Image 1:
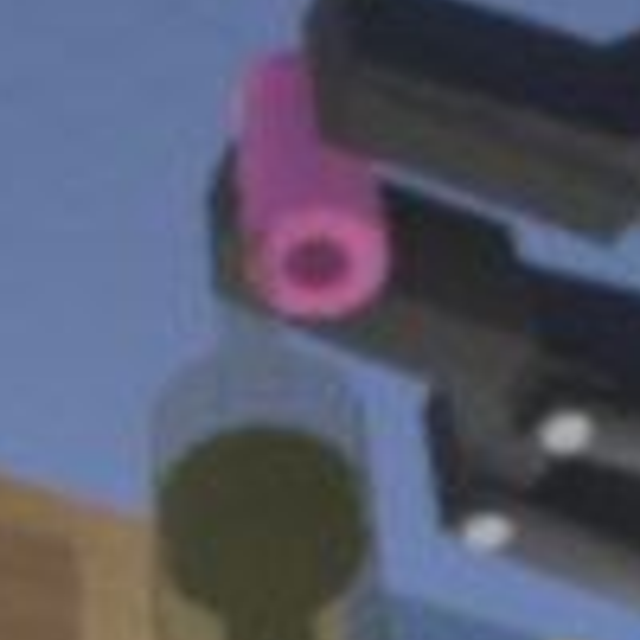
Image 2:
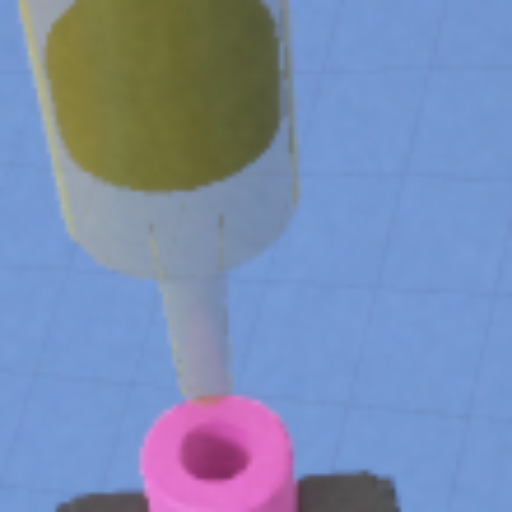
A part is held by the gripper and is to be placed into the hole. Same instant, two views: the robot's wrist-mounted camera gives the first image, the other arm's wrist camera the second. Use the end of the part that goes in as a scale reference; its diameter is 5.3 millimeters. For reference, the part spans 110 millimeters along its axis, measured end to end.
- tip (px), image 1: (245, 245)
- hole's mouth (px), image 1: (316, 264)
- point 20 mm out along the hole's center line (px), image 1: (332, 429)
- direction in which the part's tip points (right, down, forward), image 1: [-0.06, -0.76, 0.65]
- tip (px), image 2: (206, 386)
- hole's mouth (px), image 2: (216, 451)
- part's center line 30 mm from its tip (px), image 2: (169, 106)
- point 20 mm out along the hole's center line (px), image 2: (192, 279)
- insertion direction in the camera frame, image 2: [0.05, 0.65, 0.76]
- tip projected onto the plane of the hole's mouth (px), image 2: (206, 387)
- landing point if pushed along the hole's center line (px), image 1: (245, 244)
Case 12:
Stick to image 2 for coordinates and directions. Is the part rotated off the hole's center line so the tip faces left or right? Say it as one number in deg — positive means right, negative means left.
0
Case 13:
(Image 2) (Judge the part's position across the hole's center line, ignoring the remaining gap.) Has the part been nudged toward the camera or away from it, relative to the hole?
Away from it
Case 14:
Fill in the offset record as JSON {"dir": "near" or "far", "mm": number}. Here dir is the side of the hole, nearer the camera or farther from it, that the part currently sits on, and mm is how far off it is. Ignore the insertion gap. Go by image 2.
{"dir": "far", "mm": 6.5}
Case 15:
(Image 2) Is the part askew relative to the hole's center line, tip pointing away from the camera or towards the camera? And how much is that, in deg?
0 deg
